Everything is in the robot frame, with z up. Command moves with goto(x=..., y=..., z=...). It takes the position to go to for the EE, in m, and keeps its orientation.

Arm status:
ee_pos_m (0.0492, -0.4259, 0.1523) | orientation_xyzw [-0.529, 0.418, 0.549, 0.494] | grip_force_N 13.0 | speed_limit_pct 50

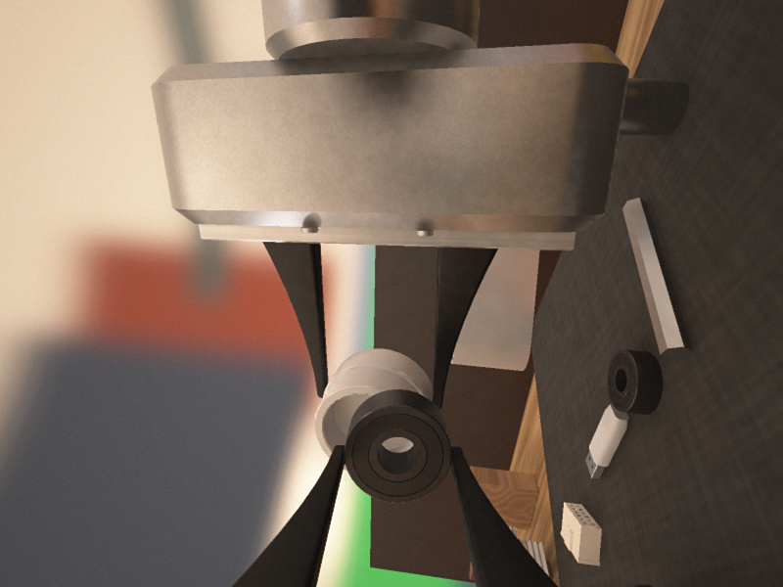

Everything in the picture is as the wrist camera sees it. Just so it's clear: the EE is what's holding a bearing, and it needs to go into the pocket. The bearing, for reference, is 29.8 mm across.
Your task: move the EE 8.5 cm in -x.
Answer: goto(x=-0.0358, y=-0.4259, z=0.1523)
